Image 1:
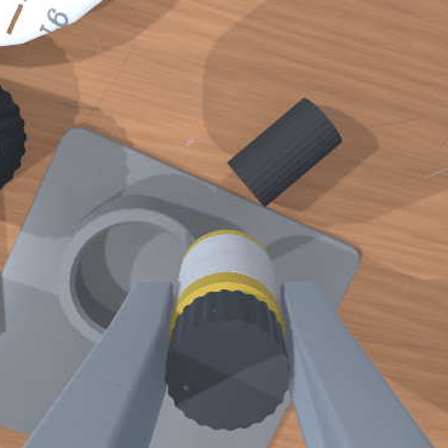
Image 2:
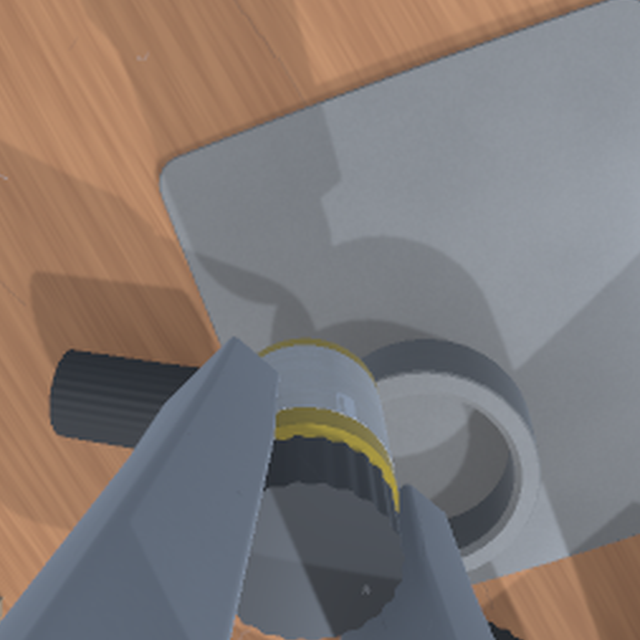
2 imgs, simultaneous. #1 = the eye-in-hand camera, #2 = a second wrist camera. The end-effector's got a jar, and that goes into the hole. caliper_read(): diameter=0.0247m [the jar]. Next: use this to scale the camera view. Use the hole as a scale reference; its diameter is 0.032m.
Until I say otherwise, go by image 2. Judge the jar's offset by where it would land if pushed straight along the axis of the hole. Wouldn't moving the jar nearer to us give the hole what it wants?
No
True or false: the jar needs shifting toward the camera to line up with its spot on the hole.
False
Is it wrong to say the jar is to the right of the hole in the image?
Yes
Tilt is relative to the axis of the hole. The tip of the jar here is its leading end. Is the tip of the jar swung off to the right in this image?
No.
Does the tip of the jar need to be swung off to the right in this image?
Yes.
